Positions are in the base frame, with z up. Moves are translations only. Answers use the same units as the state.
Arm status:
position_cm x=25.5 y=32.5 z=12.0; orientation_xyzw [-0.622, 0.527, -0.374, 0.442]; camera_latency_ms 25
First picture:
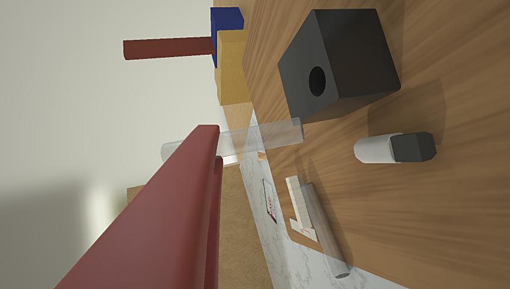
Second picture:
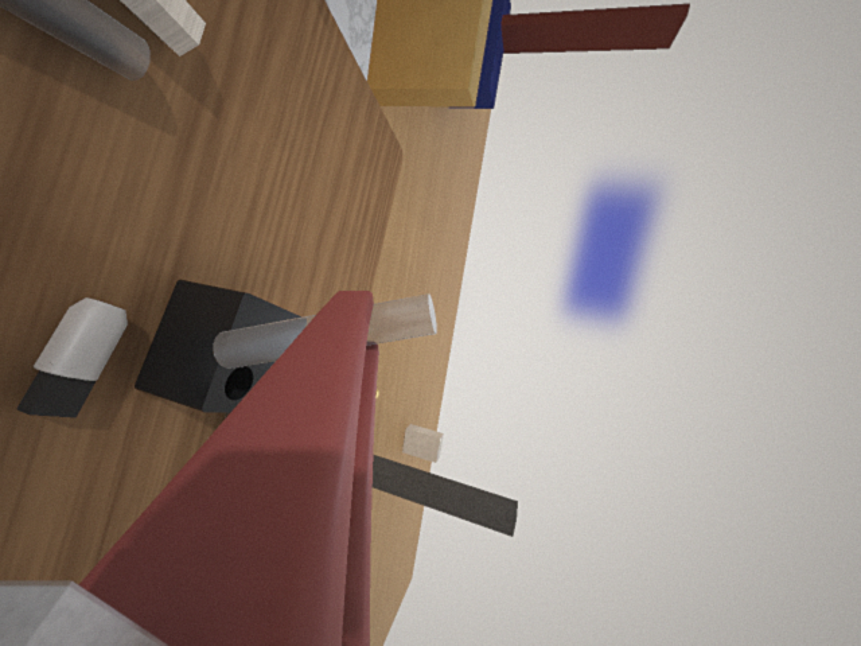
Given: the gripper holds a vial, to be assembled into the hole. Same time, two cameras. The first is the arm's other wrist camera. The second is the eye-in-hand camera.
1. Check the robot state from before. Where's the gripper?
x=25.5 y=32.5 z=12.0
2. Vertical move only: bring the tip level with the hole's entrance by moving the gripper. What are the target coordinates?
x=25.5 y=32.5 z=11.0
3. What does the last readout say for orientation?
[-0.622, 0.527, -0.374, 0.442]
